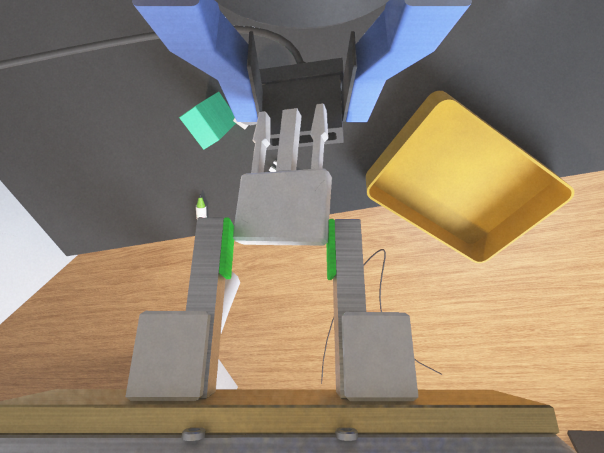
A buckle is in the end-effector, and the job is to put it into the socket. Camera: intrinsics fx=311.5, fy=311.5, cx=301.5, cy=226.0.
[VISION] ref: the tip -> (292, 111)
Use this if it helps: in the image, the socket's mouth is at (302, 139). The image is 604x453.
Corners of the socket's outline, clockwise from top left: (268, 138), (335, 131), (336, 139), (271, 146)
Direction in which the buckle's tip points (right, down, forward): [0.08, -0.96, 0.25]
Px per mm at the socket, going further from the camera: 1.3
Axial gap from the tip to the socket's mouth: 1.3 mm
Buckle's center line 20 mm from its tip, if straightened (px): (291, 162)
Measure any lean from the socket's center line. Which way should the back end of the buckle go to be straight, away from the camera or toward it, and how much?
Toward the camera, 2.3 degrees.
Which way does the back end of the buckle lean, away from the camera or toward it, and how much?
Away from the camera, 2.3 degrees.
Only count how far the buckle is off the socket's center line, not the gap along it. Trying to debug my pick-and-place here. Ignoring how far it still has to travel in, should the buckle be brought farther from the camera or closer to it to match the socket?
Farther
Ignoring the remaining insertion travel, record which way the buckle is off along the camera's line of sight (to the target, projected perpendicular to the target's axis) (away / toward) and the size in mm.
Toward, 19.6 mm
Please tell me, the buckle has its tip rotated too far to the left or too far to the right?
Too far to the right.
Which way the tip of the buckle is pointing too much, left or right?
It points too much to the right.
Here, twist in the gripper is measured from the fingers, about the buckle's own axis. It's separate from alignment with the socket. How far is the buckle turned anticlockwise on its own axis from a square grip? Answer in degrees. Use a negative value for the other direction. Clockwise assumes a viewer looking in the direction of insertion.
19.6
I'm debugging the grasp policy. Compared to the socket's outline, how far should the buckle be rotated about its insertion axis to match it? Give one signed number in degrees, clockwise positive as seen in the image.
8.4°
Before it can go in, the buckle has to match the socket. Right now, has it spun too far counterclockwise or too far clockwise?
counterclockwise
